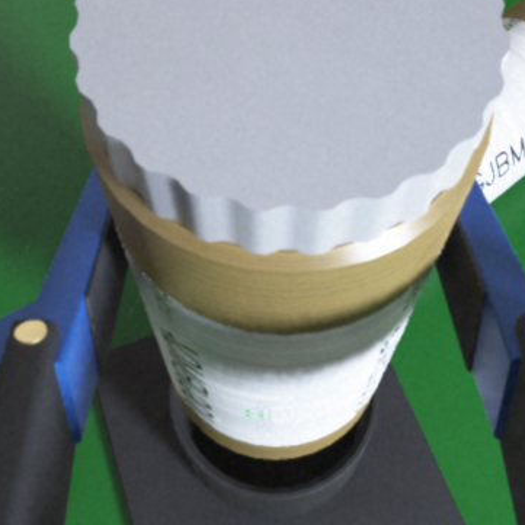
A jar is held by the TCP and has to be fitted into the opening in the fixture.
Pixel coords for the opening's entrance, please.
[273, 389]

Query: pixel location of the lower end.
[273, 354]

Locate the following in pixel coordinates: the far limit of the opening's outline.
[272, 301]

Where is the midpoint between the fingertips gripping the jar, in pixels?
[279, 192]

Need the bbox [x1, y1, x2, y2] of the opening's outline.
[180, 301, 367, 486]

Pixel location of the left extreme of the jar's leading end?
[177, 354]

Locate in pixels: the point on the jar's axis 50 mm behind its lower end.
[276, 290]

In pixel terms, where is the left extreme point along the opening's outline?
[179, 389]

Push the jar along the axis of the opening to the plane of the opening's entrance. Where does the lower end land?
[274, 384]

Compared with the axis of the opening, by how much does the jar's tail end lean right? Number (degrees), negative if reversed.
1

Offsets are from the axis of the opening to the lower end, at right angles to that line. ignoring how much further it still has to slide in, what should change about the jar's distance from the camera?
make it closer
